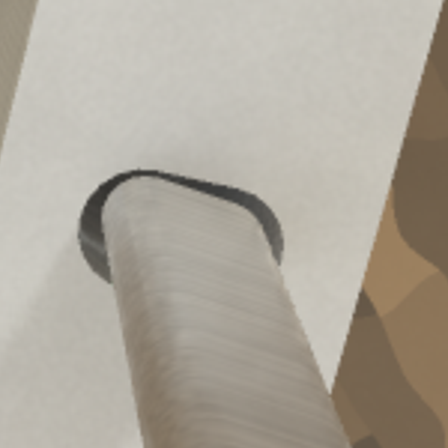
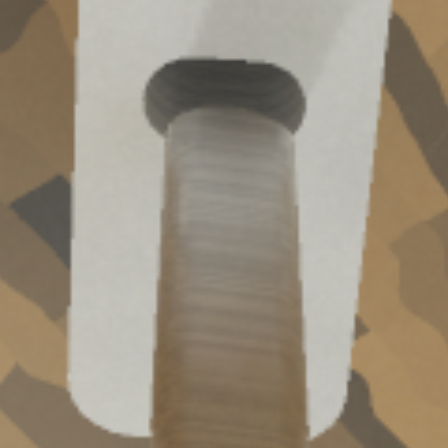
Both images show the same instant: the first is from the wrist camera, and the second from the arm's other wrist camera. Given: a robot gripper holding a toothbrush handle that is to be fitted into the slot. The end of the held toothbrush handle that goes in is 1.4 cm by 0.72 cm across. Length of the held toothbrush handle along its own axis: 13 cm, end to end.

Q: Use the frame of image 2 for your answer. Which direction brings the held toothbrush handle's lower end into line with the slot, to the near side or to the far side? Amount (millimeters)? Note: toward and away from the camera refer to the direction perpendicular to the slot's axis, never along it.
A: 2 mm to the near side
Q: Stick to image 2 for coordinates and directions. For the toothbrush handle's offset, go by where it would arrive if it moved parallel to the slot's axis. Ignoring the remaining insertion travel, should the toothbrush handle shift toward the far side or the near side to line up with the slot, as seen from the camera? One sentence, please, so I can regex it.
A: It should shift toward the near side.
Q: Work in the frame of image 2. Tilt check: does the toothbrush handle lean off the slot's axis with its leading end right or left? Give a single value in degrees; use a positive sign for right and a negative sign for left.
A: -1
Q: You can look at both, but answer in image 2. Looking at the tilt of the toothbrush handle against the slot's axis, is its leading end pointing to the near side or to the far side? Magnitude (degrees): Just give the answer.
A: 2° to the near side
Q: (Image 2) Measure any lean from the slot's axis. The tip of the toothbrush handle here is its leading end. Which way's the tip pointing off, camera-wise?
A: Toward the camera.
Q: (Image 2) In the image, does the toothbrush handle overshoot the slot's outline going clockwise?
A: Yes.
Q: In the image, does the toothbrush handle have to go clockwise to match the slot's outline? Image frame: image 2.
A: No.
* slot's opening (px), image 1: (181, 239)
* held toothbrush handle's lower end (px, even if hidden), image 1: (179, 216)
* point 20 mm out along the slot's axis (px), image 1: (207, 326)
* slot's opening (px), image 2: (224, 104)
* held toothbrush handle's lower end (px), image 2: (230, 124)
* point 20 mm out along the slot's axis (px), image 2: (220, 199)
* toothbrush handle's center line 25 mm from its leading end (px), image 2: (229, 254)
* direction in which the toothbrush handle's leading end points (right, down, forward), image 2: [0.00, -0.52, 0.85]
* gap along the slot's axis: 1 mm
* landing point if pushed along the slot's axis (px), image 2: (230, 121)
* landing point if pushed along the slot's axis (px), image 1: (178, 214)
